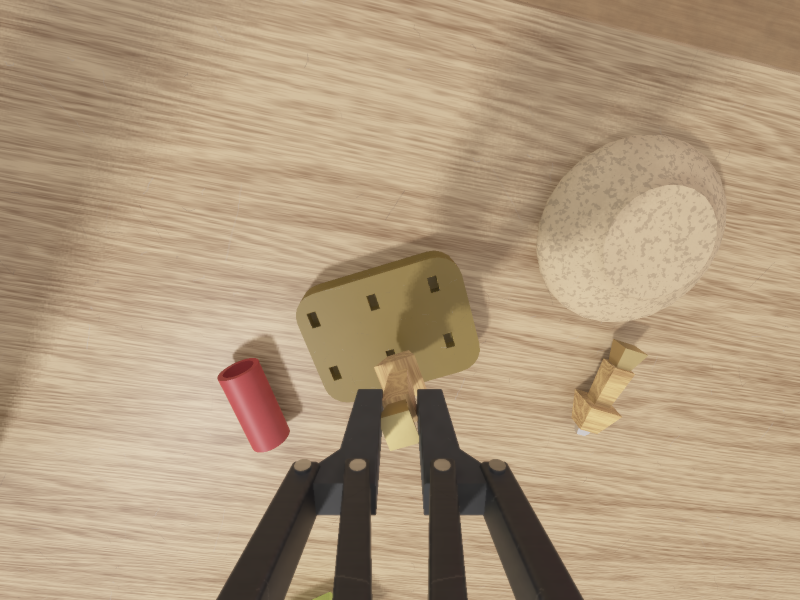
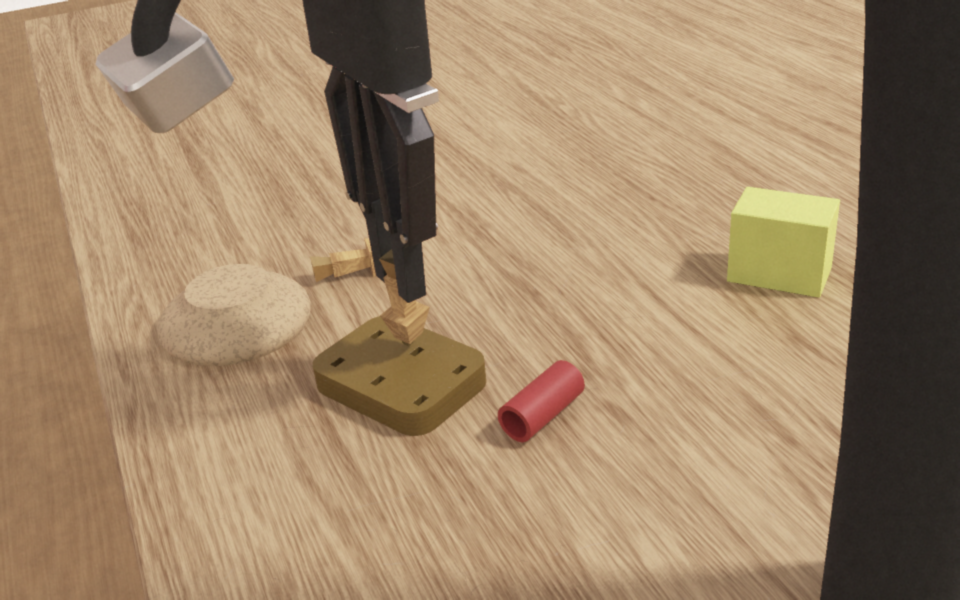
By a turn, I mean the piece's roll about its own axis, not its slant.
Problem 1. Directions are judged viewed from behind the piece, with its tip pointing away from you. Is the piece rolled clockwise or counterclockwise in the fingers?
Counterclockwise
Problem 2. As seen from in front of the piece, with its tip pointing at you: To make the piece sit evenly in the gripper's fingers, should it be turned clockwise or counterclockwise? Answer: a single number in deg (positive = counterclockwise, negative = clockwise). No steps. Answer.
+19
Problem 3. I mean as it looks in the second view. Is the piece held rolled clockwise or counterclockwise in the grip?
Counterclockwise
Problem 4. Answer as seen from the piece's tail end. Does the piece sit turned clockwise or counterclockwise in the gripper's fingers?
Counterclockwise
